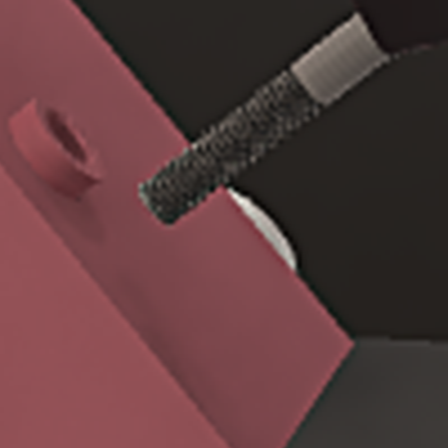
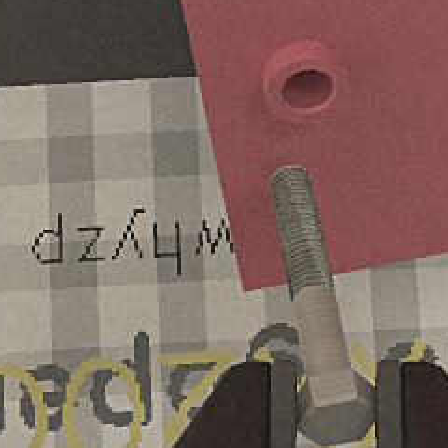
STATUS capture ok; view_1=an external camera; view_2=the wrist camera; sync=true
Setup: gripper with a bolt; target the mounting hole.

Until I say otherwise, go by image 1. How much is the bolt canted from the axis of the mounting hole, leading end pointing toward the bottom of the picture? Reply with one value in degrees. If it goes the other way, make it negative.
0
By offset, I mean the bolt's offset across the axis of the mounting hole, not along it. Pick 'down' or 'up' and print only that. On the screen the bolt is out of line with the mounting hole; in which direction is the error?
down
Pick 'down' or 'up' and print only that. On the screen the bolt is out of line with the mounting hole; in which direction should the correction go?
up
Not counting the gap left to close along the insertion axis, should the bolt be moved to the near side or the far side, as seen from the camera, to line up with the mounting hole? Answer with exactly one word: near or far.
far
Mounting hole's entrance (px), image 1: [69, 137]
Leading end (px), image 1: [154, 206]
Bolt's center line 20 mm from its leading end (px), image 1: [361, 44]
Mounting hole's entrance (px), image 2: [308, 92]
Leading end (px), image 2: [289, 179]
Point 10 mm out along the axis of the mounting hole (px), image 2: [325, 166]
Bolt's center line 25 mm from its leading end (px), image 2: [332, 389]
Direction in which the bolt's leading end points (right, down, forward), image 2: [-0.16, -0.64, 0.75]
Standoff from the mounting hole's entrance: 0.0027 m
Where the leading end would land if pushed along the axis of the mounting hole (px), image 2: [285, 159]
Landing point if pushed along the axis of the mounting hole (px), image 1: [127, 227]
